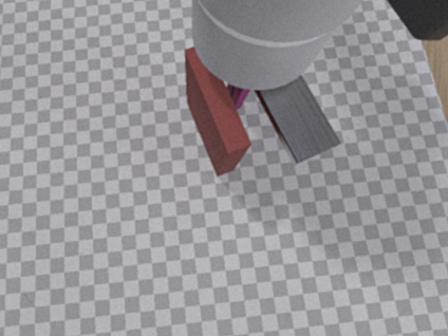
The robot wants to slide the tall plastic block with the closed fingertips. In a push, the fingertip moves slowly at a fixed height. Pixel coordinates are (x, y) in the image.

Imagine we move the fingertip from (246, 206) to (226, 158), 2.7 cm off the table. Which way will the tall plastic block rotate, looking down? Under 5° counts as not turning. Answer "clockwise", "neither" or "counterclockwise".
neither
